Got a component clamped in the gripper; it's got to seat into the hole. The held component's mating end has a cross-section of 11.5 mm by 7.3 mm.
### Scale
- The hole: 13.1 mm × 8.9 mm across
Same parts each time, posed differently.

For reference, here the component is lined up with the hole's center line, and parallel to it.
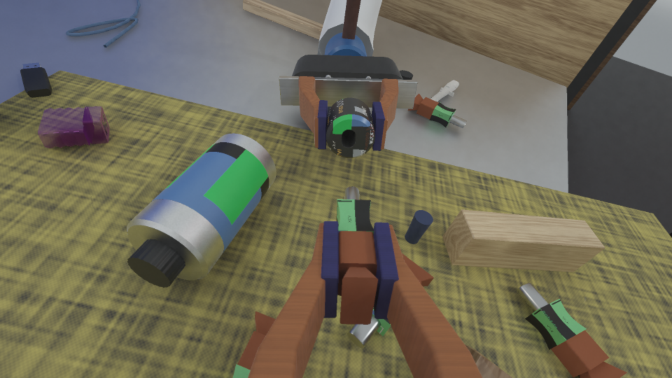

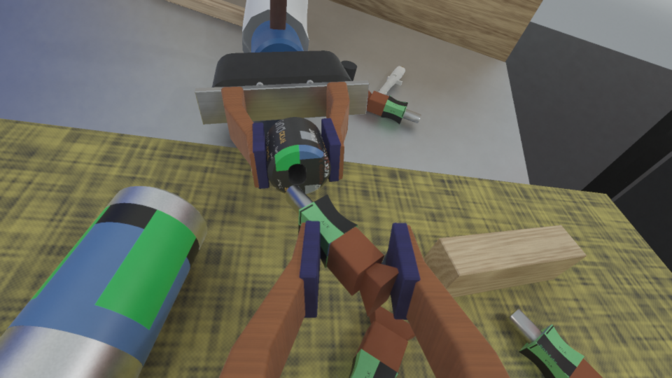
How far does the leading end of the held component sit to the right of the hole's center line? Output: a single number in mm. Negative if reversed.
-4.2

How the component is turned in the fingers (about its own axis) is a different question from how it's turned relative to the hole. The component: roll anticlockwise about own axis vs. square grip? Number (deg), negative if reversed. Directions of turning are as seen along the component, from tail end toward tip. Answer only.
-5

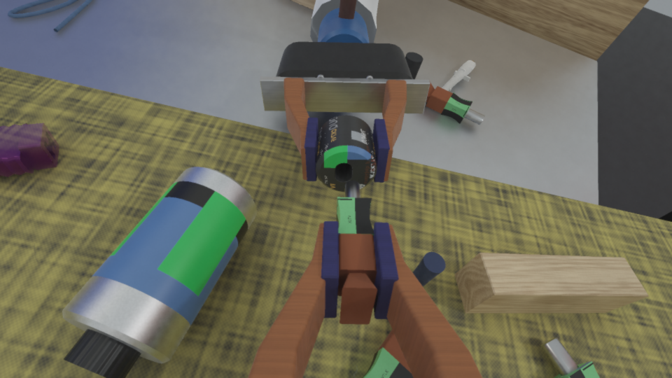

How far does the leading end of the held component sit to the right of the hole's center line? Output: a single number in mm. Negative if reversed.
4.1

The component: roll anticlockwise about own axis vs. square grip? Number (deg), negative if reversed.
0

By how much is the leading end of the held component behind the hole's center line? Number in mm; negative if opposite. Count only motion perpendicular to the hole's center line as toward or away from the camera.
0.3
